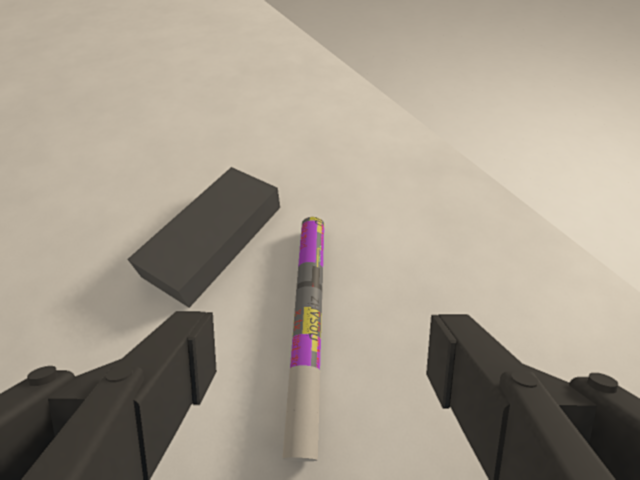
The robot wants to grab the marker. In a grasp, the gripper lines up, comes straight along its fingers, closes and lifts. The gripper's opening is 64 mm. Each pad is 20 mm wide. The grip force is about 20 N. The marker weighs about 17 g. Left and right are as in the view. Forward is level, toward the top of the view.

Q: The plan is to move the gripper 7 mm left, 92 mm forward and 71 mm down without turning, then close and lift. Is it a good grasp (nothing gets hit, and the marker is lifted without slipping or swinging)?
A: No.

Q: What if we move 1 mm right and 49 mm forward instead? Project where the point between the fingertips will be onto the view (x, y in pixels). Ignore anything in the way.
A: (323, 219)

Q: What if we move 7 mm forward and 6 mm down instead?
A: (321, 330)

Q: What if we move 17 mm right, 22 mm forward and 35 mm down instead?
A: (360, 323)

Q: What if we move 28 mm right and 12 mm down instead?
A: (407, 356)

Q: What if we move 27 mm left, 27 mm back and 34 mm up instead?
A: (175, 417)

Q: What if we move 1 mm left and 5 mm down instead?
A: (318, 349)

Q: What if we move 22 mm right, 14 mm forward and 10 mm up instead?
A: (395, 284)

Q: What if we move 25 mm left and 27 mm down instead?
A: (251, 371)
